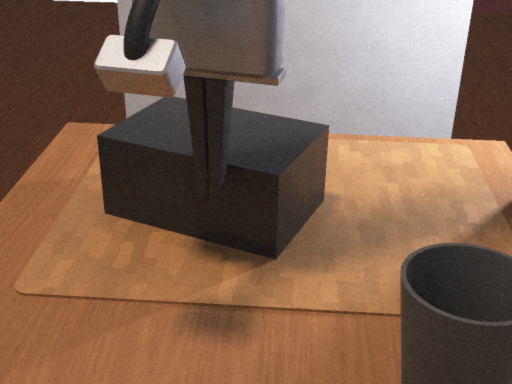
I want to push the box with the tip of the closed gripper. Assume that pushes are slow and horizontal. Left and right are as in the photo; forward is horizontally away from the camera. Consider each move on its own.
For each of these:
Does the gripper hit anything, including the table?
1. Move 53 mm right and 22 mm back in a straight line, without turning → No.
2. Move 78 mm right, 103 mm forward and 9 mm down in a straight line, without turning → Yes.
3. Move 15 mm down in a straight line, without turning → No.
